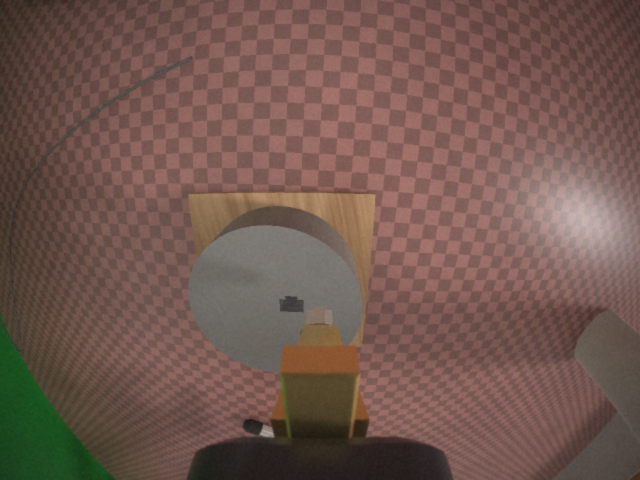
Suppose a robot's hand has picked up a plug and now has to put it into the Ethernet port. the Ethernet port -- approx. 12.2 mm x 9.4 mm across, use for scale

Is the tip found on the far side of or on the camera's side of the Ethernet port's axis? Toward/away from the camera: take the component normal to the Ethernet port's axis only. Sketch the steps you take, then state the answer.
Tip at [319, 315], Ethernet port at [291, 305]
Gap along the axis ≈ 24.7 mm
Pushed straight in, it lands at [320, 288]
Its miss has a component of 20.2 px towards the camera
Scale that way ≈ 1.53 px/mm
Offset = 20.2 / 1.53 = 13.2 mm
Answer: Camera's side

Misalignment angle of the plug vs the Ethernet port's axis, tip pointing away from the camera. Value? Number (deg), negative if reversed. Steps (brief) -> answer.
Tip at [319, 315]
10 mm back along its center line: [319, 328]
If it were straight, that would be at [318, 328]
The difference has a component of 0.2 px towards the camera
At about 1.77 px/mm, that's 0.2 / 1.77 = 0.1 mm
Its rear end leans asin(0.1 / 10) = 1° that way, so its tip points away from the camera
Answer: 1
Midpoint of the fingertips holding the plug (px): [320, 349]
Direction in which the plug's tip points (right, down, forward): [-0.01, -0.36, 0.93]
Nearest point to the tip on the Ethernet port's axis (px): [286, 333]
